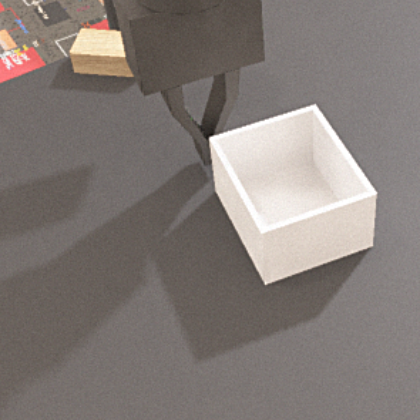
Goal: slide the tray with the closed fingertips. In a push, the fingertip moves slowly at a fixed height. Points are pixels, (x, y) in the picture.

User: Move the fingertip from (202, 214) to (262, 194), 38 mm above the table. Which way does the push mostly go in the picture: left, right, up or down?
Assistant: right

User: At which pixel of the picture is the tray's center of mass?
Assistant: (291, 197)

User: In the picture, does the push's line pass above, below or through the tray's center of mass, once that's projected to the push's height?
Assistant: Through it

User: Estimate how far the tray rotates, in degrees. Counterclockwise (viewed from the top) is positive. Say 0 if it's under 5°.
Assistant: 0
